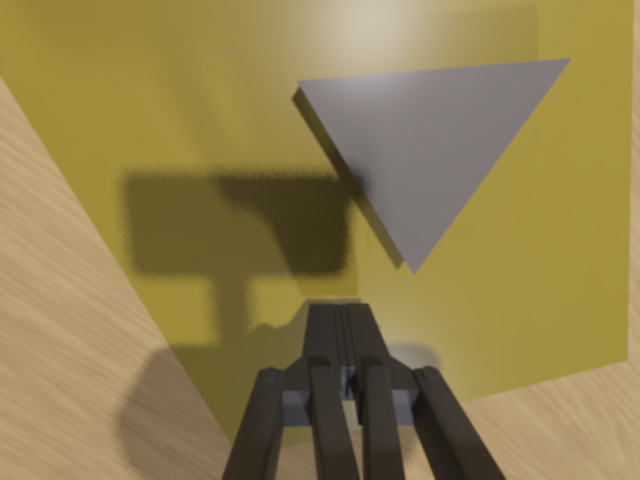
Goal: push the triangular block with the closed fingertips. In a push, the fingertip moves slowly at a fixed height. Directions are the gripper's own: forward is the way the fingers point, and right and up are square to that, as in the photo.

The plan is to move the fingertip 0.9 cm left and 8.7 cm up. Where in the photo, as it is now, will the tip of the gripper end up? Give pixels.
(317, 80)

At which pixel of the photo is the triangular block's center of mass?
(418, 147)

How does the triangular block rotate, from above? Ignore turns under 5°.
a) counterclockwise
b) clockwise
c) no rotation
b
